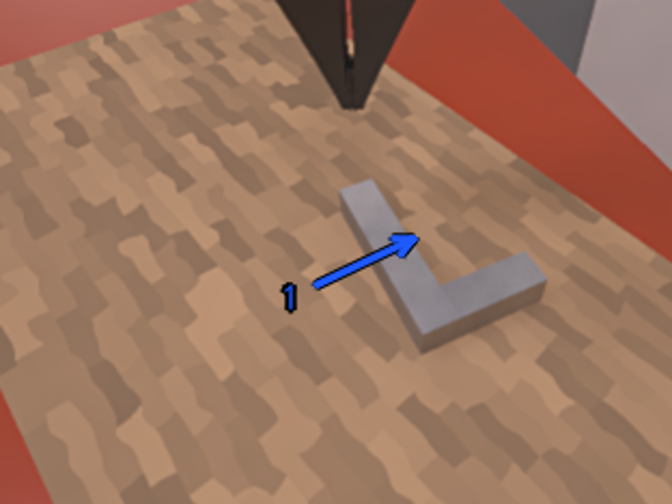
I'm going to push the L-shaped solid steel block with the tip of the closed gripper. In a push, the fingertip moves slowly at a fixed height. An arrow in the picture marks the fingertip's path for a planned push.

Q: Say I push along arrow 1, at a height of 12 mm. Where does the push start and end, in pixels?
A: From [316, 284] to [413, 239]

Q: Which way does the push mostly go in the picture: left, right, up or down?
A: right

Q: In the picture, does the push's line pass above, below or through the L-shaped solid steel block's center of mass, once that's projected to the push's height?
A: Above it

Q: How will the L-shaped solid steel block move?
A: It slides, and turns clockwise by about 30° (seen from above).
